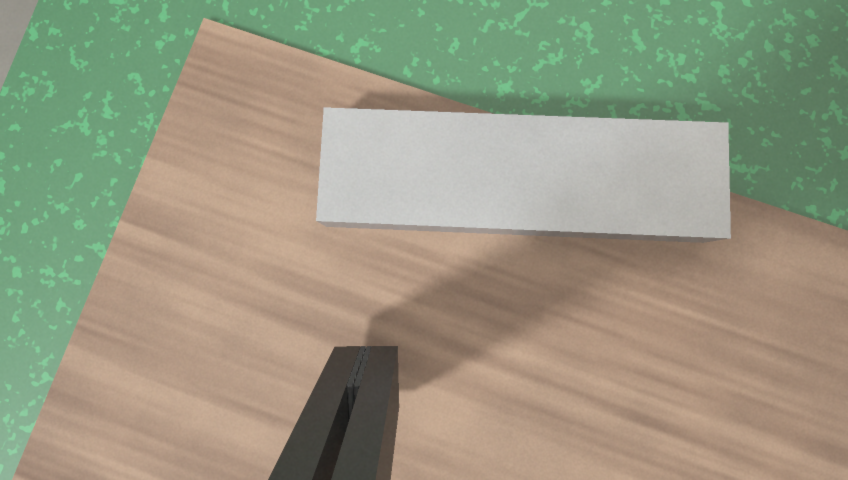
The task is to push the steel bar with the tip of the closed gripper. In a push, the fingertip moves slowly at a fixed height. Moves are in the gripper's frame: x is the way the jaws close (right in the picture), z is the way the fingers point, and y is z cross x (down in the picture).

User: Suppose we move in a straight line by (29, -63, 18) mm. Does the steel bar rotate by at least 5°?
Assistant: Yes
